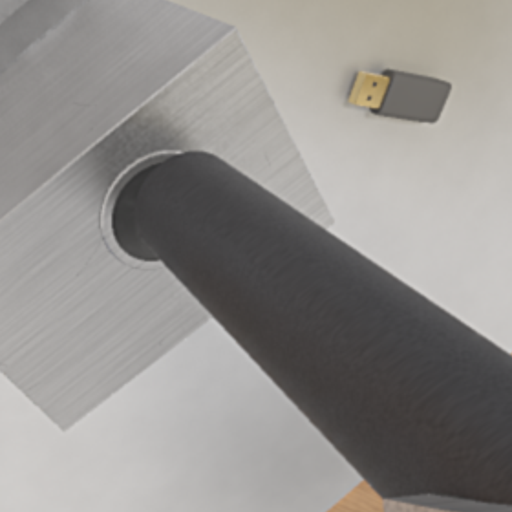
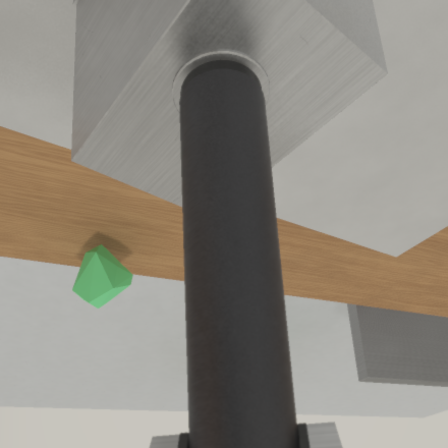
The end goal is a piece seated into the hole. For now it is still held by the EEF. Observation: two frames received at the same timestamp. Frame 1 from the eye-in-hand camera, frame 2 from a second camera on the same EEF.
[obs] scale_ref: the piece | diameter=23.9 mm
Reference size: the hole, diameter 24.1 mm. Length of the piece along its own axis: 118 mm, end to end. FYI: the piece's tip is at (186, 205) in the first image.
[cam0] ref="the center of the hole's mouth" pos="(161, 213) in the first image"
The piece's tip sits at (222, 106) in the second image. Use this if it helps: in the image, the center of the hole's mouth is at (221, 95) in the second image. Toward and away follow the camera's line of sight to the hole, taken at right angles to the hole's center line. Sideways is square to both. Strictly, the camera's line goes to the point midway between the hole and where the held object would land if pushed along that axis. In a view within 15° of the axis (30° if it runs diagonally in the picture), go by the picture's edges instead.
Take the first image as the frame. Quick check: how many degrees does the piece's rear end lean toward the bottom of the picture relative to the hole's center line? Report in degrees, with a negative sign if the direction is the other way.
-1
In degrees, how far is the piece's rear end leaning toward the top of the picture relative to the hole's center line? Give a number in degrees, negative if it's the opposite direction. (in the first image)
1
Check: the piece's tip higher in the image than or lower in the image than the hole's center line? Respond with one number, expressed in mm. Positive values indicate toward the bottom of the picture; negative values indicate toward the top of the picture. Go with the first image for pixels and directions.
-4.9
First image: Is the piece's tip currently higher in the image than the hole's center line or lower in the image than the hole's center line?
Higher
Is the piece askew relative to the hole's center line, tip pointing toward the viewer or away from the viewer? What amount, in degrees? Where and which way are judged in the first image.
1° away
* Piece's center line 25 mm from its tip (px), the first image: (242, 253)
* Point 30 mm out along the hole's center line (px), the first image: (222, 272)
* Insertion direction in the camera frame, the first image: [-0.30, -0.50, 0.81]
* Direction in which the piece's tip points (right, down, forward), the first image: [-0.29, -0.49, 0.82]
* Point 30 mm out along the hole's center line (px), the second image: (228, 180)
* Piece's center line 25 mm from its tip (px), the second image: (227, 180)
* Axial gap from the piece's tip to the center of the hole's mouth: 9.6 mm
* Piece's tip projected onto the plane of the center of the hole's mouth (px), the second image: (220, 79)
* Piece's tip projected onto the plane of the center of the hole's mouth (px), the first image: (168, 189)
